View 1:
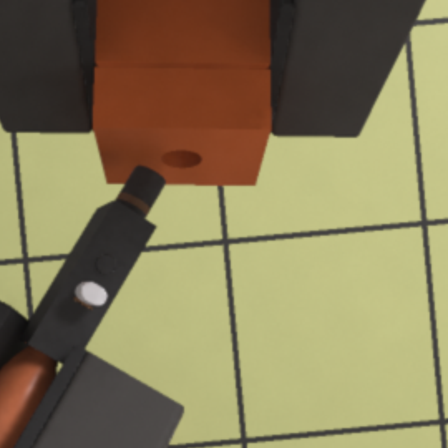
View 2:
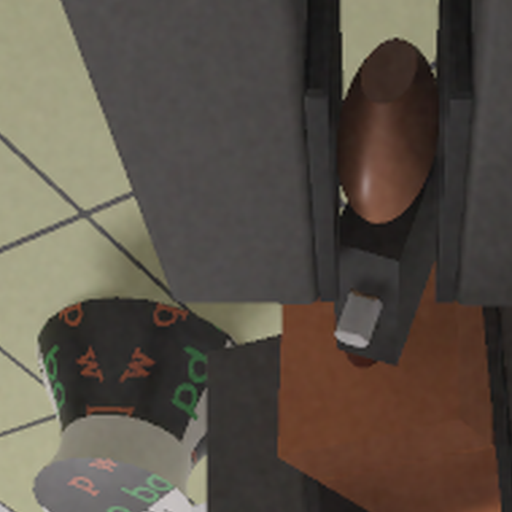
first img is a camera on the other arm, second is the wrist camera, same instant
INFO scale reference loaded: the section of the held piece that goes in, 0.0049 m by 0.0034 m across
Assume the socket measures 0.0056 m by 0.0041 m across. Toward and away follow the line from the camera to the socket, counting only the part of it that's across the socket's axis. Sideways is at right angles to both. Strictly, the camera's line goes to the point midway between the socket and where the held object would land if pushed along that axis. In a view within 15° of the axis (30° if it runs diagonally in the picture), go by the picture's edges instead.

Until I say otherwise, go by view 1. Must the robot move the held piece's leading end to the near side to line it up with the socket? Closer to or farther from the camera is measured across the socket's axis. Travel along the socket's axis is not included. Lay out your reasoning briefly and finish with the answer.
View 1: tip at (150, 174), socket at (181, 159)
View 2: tip at (386, 333), socket at (366, 336)
Let g be the gap along the axis, d the offset away from view 1's camera, and s the offset to the right in view 1
s ≈ -3.0 mm
In view 1 it looks 1.5 mm out along the axis: 0.95 g + 0.32 d + 0.01 s = 1.5
In view 2 it looks -1.1 mm across the axis (down is positive): -0.72 d + 0.69 s = -1.1
Solving: g = 2.1 mm, d = -1.3 mm
=> no
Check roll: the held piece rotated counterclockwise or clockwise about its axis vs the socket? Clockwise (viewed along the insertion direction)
clockwise
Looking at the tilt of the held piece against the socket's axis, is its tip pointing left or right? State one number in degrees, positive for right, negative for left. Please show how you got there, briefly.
Tip at (150, 174)
20 mm back along its center line: (44, 353)
If it were straight, that would be at (146, 380)
The difference has a component of 103.8 px left
At about 10.75 px/mm, that's 103.8 / 10.75 = 9.7 mm
Its tail end leans asin(9.7 / 20) = 29° that way, so its tip points right
=> 29
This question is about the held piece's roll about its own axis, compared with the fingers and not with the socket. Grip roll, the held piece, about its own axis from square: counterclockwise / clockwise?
clockwise
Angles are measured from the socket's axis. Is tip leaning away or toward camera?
toward
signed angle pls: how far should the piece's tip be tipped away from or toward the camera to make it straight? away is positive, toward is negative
+2°
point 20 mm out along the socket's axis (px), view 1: (178, 360)
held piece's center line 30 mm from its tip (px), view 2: (388, 99)
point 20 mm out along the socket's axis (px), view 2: (224, 224)
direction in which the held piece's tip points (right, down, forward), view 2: [-0.02, 0.40, 0.92]
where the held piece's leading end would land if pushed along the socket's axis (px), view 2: (399, 343)
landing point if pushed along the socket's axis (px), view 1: (151, 154)
